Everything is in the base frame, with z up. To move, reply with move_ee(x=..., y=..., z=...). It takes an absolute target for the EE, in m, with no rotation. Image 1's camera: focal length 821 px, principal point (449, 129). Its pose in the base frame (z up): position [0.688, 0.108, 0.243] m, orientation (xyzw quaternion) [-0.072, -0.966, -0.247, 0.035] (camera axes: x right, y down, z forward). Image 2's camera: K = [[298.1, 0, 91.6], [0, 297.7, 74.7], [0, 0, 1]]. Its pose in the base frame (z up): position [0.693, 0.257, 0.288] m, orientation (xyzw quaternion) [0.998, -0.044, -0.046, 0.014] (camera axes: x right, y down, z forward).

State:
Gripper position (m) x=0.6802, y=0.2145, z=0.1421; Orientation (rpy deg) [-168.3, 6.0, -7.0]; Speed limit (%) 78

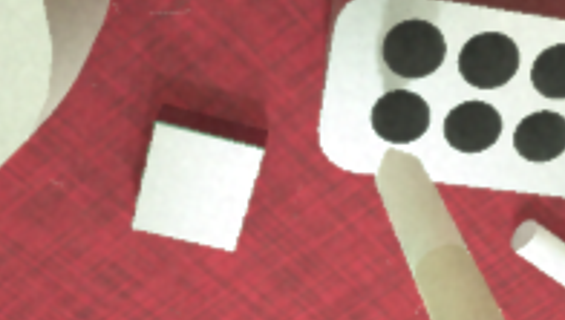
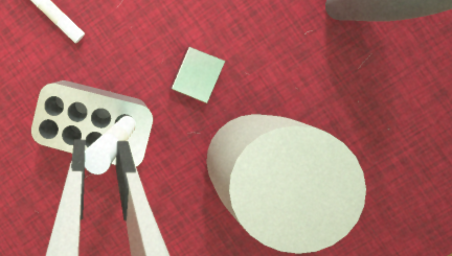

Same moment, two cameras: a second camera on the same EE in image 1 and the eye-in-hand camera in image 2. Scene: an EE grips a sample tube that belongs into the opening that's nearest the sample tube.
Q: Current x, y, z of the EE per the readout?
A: x=0.6802, y=0.2145, z=0.1421
